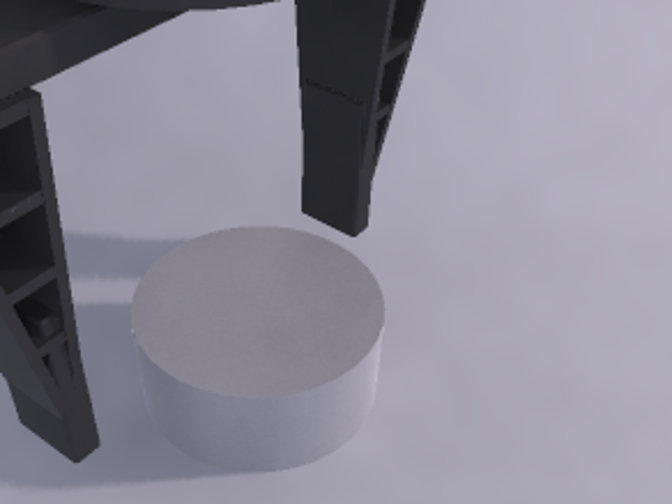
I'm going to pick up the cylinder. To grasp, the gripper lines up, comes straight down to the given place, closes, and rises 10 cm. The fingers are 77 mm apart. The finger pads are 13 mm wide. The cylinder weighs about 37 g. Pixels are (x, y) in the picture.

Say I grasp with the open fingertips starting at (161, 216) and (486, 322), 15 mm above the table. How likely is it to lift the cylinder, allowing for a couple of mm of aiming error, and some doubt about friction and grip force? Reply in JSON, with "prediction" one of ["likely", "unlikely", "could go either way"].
{"prediction": "could go either way"}
